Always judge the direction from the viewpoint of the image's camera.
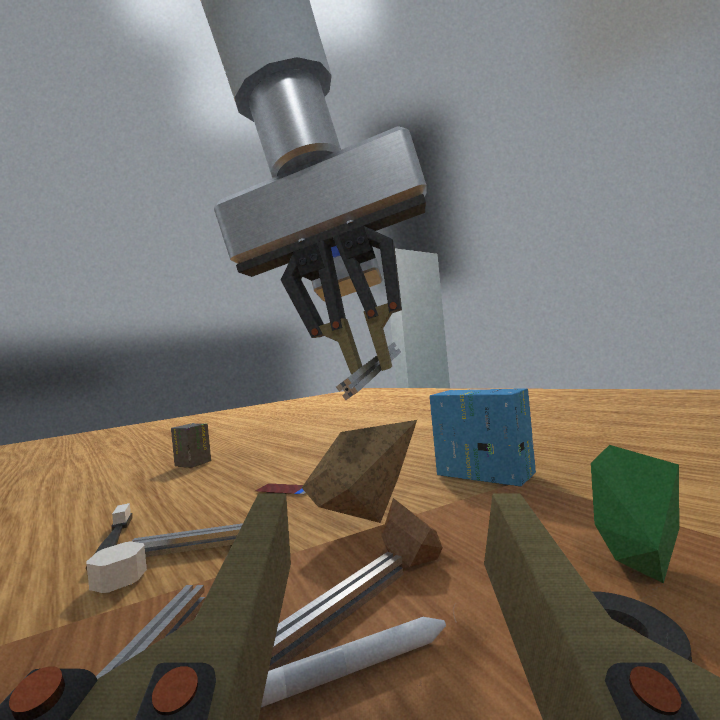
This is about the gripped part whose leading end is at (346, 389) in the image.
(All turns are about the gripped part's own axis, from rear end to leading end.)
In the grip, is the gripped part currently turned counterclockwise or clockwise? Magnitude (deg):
Counterclockwise, 19.1°
